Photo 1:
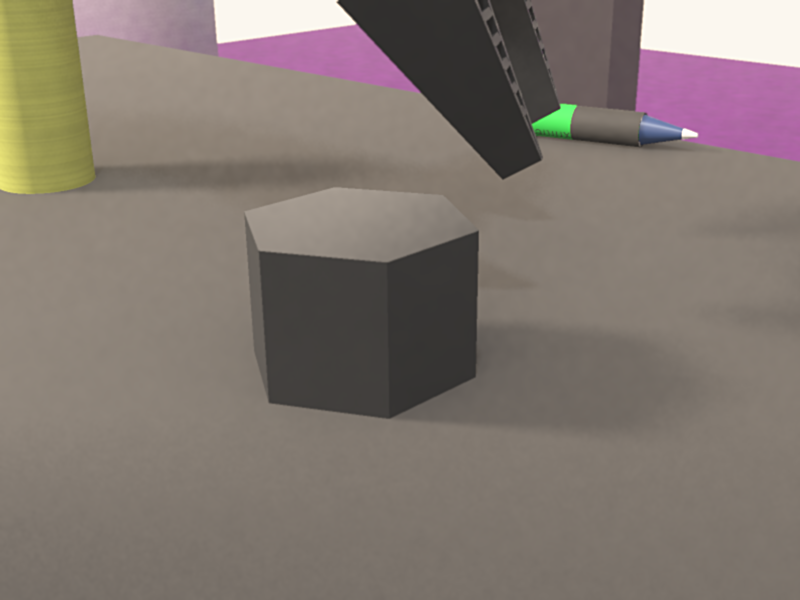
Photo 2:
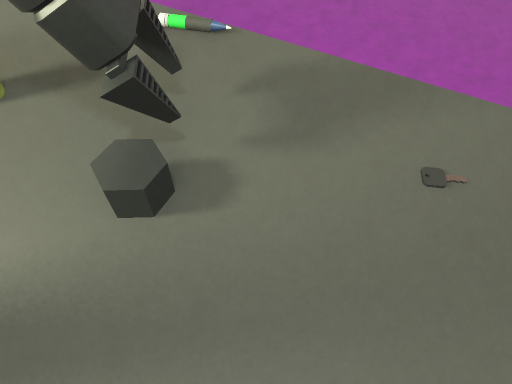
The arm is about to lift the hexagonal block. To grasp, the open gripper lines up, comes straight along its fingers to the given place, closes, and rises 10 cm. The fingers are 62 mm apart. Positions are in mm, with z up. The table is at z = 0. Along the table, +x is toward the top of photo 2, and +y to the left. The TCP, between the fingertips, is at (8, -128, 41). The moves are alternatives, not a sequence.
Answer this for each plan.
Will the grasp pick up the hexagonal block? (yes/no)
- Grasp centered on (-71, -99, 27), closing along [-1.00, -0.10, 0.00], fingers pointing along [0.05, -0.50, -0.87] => yes
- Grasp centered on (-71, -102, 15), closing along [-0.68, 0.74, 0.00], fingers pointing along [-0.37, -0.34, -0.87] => yes
